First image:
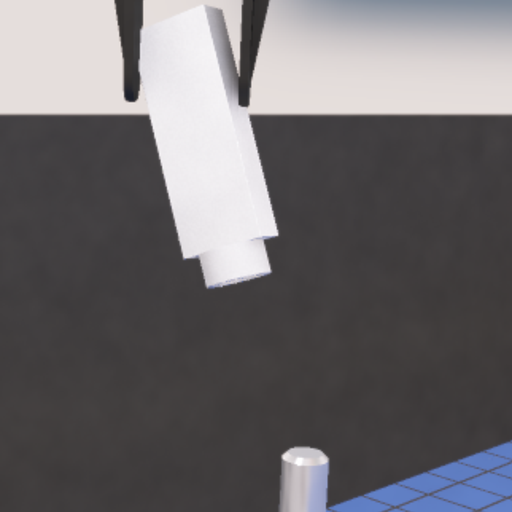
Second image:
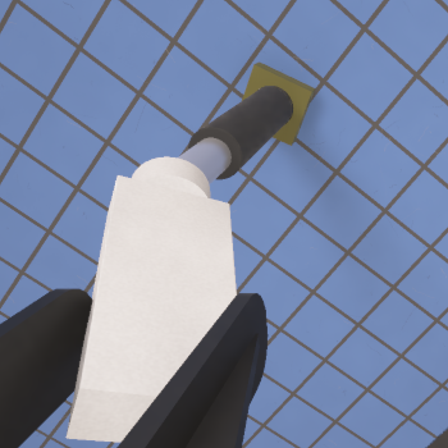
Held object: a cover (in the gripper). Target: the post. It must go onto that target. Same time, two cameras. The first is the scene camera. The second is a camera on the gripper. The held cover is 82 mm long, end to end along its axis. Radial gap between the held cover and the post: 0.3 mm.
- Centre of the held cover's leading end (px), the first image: [239, 280]
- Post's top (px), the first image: [305, 452]
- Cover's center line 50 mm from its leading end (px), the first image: [200, 120]
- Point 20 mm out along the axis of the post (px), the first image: [309, 391]
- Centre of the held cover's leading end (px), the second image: [170, 189]
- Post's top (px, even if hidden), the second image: [174, 187]
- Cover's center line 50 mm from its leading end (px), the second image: [164, 307]
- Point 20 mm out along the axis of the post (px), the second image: [152, 205]
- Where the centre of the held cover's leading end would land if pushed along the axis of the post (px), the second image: [233, 138]
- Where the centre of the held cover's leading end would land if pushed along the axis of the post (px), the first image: [230, 466]

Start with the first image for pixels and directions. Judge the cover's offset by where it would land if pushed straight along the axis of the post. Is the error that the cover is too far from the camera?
No

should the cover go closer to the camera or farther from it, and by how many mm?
farther from the camera, 17.9 mm

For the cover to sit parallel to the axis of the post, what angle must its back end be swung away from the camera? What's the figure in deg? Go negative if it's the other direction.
-13

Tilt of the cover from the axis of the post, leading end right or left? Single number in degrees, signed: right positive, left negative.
17

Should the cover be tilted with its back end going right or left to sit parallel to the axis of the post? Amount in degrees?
Right, 17°

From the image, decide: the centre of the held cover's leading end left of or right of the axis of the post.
Left

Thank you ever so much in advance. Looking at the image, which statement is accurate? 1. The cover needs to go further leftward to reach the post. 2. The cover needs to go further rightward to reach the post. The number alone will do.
2

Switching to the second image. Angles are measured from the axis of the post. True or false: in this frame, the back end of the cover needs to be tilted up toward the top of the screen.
True
